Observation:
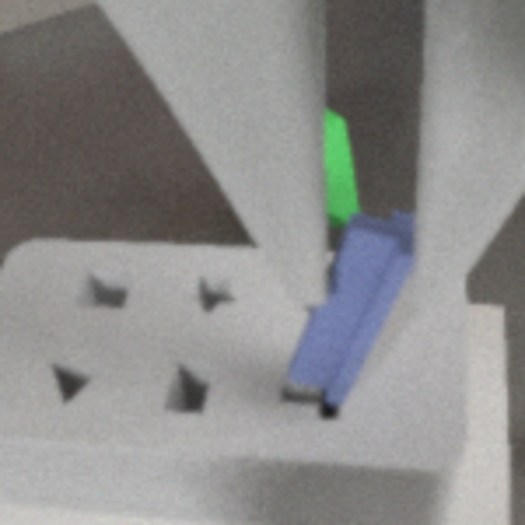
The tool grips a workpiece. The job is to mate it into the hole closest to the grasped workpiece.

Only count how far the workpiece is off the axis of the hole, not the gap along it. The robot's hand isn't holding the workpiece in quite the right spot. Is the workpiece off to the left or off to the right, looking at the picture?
It's off to the right.

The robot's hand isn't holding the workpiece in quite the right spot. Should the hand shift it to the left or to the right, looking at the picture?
It should shift it to the left.

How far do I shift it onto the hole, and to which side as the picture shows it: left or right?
0.8 mm to the left

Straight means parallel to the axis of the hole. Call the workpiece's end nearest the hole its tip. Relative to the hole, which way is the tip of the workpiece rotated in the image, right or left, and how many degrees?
Left, 17 degrees

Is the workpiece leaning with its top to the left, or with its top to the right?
Top to the right

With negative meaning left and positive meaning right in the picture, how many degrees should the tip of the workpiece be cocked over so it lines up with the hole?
17°
